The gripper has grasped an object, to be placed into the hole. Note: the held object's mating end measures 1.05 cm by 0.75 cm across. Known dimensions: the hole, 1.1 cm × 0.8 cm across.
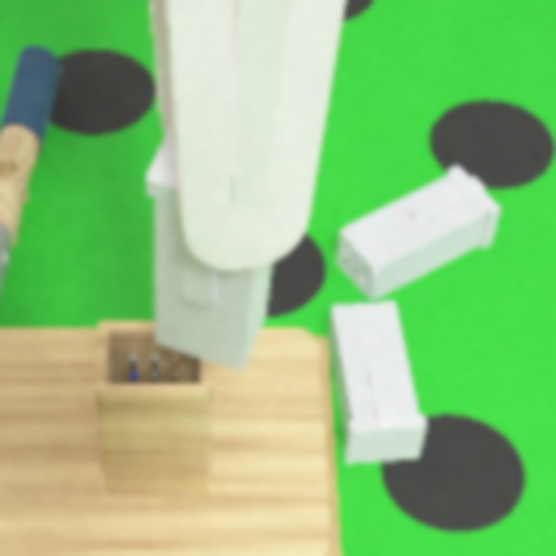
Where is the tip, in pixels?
(209, 331)

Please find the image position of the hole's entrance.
(154, 356)

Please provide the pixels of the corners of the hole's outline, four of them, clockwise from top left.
(108, 330), (201, 330), (201, 383), (106, 383)

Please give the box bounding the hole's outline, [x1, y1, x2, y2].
[106, 330, 201, 383]

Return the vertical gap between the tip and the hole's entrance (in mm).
4.0

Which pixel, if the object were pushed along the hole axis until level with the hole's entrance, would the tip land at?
(209, 356)

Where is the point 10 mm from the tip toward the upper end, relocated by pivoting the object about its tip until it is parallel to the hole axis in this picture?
(211, 265)

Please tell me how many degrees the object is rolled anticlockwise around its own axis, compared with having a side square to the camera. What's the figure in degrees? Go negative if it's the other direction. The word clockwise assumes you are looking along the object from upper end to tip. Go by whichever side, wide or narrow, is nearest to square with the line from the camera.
-16

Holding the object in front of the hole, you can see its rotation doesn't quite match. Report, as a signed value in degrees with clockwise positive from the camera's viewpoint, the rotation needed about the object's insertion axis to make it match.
-20 degrees

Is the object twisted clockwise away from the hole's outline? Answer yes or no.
Yes

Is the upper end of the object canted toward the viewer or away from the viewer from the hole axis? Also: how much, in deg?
8° toward

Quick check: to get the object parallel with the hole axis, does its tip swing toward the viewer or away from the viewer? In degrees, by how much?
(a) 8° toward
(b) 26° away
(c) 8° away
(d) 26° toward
a

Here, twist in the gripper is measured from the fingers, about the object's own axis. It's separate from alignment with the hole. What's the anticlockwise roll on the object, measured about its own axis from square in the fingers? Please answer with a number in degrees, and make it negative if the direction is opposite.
-29
